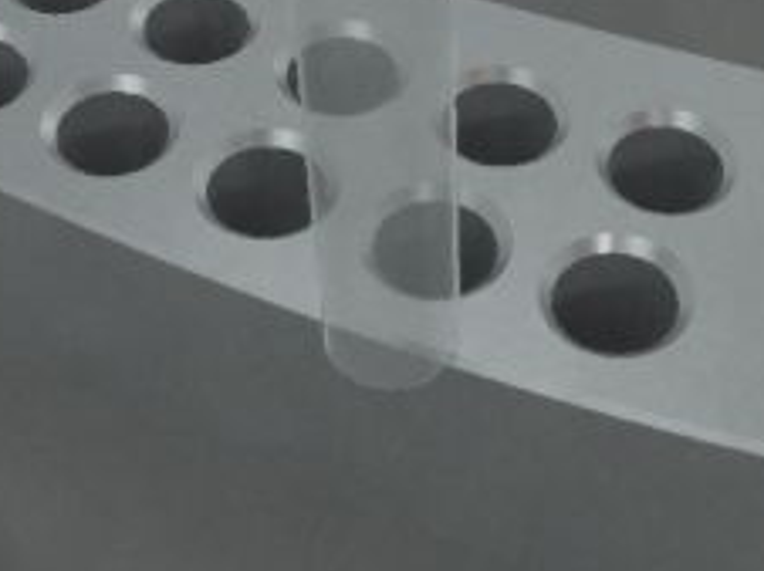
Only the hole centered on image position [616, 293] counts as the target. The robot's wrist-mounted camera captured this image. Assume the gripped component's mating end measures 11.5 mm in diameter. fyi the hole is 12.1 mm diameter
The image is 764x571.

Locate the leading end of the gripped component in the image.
[392, 345]
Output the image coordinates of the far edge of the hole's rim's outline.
[619, 244]
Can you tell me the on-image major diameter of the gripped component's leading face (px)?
121
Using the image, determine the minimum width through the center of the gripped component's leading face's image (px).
85
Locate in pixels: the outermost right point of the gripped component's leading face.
[453, 349]
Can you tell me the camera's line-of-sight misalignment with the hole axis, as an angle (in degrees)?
36
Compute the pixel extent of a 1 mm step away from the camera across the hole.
8.4
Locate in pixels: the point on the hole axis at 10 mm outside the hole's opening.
[629, 230]
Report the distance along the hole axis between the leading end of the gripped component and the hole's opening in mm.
5.7 mm
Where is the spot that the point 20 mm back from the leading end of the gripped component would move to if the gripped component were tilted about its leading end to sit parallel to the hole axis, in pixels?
[395, 204]
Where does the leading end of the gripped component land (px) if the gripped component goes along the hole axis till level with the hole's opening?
[392, 379]
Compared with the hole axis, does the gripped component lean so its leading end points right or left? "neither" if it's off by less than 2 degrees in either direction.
right
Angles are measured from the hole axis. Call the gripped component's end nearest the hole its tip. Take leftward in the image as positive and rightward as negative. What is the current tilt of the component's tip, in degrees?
-4°
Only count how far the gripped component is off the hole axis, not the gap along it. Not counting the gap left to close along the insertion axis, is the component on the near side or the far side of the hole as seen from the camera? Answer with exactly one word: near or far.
near
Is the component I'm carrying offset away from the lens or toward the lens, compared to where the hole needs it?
It's offset toward the lens.
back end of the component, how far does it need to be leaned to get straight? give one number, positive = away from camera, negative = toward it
-9°
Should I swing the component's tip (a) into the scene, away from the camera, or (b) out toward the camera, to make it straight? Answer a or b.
a
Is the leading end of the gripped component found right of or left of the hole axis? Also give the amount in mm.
19.1 mm left
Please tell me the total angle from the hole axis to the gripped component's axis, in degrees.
10
